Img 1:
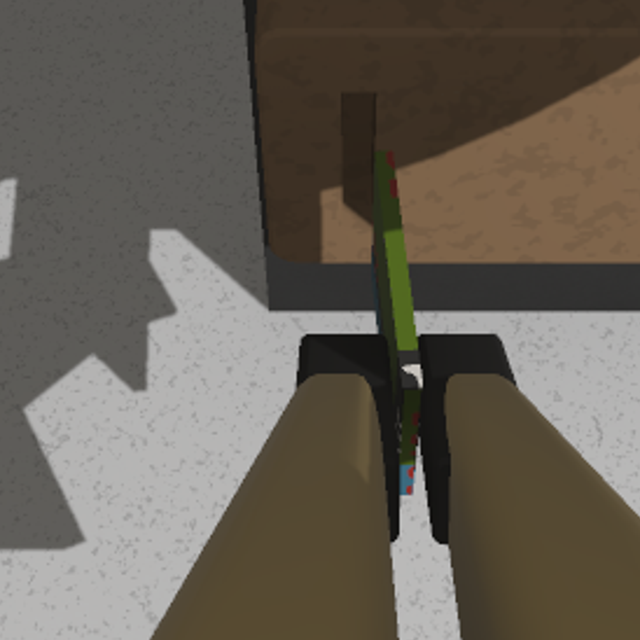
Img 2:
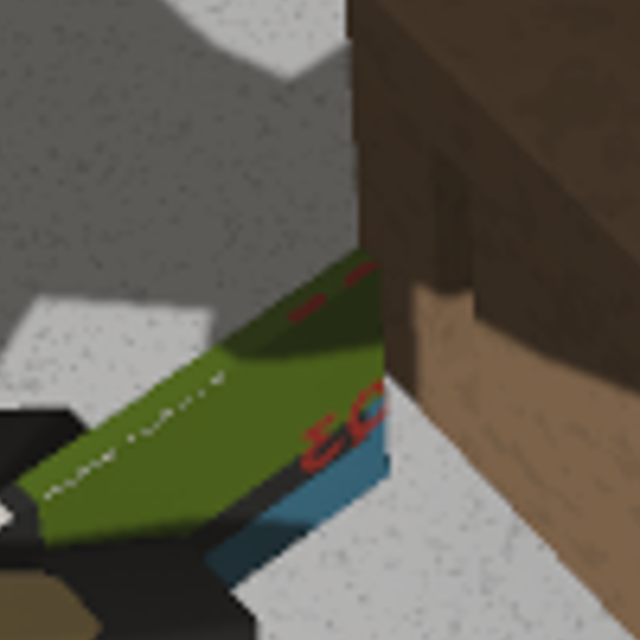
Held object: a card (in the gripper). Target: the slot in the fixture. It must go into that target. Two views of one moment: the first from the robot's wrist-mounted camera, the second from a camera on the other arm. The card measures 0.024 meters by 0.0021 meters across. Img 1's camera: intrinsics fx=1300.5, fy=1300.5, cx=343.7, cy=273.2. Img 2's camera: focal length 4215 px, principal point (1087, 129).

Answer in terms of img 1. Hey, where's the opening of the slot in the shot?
(358, 164)
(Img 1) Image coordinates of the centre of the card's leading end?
(381, 214)
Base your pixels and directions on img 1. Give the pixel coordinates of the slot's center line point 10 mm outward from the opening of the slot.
(358, 226)
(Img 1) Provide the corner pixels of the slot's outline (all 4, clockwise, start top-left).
(341, 92), (376, 92), (372, 227), (341, 227)
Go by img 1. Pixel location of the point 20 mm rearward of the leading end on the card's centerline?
(397, 352)
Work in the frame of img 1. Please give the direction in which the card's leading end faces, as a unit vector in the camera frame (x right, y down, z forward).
[-0.07, -0.81, 0.59]
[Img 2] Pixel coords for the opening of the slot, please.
(455, 279)
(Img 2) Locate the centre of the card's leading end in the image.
(376, 363)
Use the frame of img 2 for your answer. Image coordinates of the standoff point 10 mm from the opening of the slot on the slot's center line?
(334, 352)
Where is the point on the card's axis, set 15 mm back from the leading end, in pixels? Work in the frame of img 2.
(198, 488)
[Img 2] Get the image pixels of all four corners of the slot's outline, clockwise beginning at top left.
(432, 141), (470, 180), (476, 409), (440, 371)
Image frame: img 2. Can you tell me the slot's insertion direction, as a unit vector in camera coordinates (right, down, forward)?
[0.74, -0.48, 0.48]
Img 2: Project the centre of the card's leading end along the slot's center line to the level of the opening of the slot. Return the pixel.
(479, 300)
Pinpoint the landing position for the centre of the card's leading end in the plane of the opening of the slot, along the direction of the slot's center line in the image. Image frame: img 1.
(380, 161)
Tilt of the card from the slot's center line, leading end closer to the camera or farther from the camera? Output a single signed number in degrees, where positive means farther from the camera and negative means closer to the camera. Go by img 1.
0
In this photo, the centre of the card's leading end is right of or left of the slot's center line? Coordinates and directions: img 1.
Right
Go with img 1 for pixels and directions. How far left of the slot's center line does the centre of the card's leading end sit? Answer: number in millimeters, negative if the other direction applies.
-2.8
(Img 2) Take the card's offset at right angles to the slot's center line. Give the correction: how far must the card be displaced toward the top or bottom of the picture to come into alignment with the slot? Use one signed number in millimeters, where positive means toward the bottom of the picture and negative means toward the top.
-2.1 mm
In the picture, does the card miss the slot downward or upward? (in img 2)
It misses downward in the picture.
